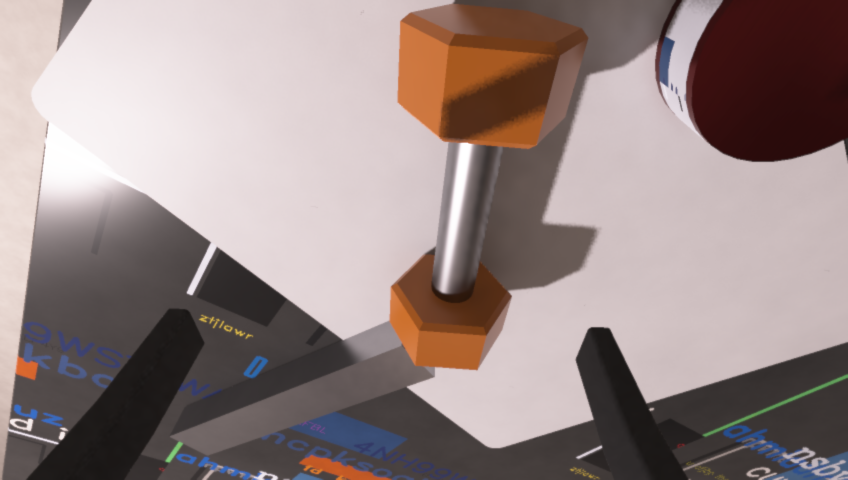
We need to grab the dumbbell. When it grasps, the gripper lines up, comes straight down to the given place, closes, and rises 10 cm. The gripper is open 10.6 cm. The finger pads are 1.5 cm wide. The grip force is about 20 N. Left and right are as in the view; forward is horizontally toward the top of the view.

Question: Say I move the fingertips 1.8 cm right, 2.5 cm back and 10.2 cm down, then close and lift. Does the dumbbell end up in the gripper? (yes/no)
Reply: yes

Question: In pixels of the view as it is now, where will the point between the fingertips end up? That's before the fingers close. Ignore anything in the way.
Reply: [448, 207]

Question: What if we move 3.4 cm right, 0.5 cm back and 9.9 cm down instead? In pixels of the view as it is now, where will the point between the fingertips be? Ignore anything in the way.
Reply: [483, 175]

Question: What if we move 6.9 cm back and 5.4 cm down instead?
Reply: [407, 338]

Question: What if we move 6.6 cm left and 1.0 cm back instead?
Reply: [168, 352]

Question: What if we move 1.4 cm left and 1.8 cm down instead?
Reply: [347, 289]
